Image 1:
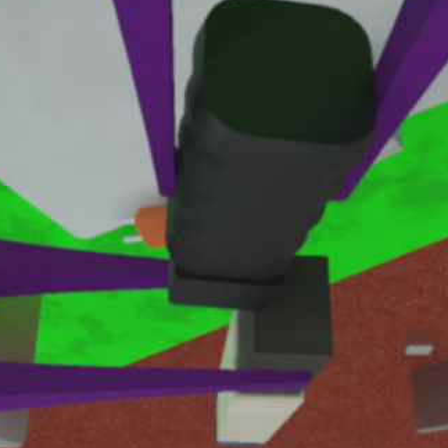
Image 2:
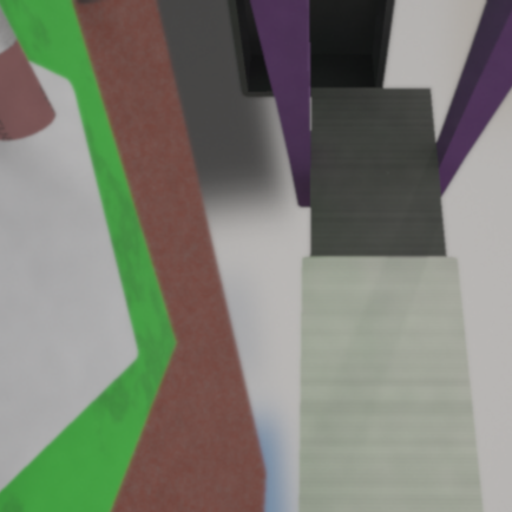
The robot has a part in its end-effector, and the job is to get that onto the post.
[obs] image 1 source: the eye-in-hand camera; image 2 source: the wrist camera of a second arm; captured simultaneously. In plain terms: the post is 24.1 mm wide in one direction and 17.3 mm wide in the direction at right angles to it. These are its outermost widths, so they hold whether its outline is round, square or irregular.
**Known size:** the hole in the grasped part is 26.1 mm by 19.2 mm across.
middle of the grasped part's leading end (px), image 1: (218, 249)
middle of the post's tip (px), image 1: (292, 303)
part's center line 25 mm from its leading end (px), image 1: (242, 187)
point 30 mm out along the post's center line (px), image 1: (322, 238)
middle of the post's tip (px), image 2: (366, 119)
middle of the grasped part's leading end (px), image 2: (311, 45)
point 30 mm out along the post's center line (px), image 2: (362, 19)
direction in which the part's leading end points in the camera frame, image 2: [0.00, 0.90, -0.44]
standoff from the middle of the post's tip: 1.6 mm
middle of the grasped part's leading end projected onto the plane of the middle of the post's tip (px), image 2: (311, 51)
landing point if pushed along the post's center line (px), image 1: (217, 252)
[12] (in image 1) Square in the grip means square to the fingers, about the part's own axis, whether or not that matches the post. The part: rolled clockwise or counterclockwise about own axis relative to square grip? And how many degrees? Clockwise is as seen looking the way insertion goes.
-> 0°
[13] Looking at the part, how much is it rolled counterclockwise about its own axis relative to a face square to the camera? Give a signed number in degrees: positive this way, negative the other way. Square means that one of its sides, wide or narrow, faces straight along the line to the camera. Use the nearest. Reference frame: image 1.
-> 19
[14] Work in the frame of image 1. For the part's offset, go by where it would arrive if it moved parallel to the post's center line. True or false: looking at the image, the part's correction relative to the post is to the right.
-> True
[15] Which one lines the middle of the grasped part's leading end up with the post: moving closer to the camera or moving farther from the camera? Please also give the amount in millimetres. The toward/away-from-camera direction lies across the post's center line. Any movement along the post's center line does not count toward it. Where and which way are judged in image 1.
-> 7.3 mm closer
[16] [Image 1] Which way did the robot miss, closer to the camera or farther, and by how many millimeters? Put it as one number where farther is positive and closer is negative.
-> +7.3 mm
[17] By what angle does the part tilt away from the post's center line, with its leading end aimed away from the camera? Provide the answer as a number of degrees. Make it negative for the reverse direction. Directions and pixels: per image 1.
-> -2
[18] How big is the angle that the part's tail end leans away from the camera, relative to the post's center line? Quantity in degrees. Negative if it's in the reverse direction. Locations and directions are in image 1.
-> 2
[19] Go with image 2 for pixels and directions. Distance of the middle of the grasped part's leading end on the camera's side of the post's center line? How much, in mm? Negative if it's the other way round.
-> 17.7
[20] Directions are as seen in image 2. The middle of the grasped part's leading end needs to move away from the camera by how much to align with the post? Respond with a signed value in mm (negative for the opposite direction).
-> 17.7
